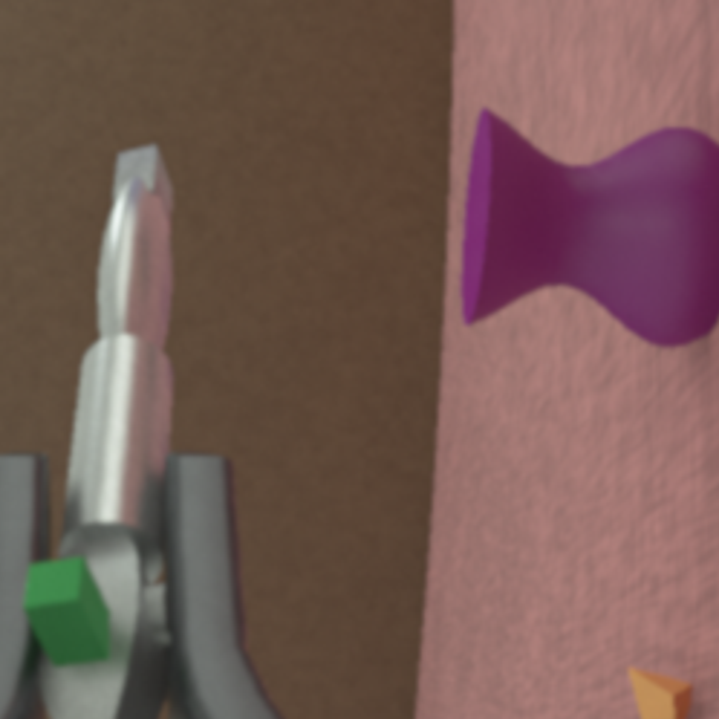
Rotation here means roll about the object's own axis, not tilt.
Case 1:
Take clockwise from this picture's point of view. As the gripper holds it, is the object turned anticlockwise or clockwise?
Anticlockwise
